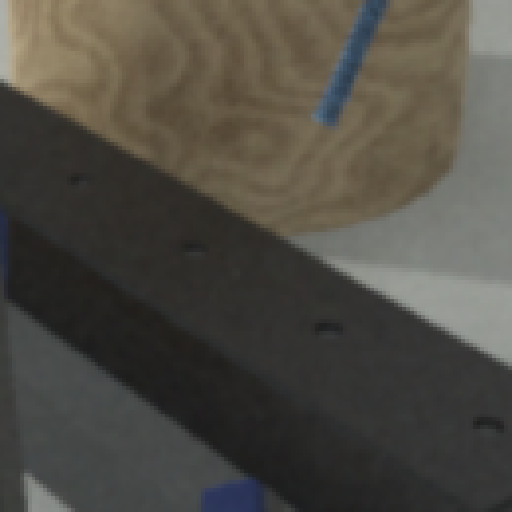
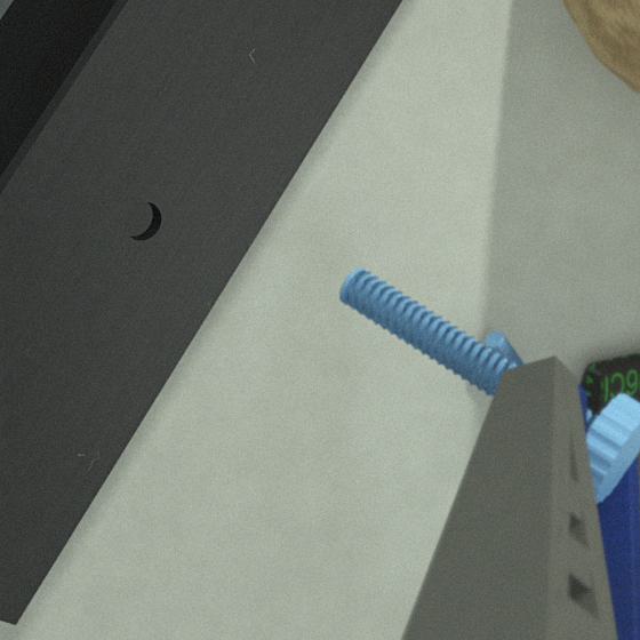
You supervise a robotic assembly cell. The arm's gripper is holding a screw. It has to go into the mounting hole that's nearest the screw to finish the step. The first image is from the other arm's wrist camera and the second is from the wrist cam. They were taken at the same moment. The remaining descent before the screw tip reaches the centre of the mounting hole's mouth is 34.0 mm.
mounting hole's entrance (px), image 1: (328, 329)
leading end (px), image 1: (324, 122)
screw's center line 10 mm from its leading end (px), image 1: (351, 59)
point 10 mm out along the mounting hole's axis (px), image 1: (330, 273)
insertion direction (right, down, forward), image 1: [0.02, 0.88, 0.48]
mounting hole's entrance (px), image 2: (143, 221)
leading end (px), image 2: (351, 284)
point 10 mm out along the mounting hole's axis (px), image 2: (192, 245)
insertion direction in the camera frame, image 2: [-0.72, -0.29, 0.63]
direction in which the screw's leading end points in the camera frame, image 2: [-0.83, -0.50, 0.24]
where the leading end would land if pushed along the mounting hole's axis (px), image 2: (162, 198)
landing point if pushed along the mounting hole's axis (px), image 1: (316, 319)

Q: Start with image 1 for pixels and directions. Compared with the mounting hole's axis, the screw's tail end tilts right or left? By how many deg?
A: 21° right

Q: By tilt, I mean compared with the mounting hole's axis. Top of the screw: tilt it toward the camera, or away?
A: Toward

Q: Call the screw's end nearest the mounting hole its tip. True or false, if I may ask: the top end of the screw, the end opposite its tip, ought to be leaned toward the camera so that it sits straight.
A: True

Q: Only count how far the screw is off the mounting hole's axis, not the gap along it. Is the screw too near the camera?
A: No

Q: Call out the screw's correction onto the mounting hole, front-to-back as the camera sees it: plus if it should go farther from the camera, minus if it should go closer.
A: -2.7 mm
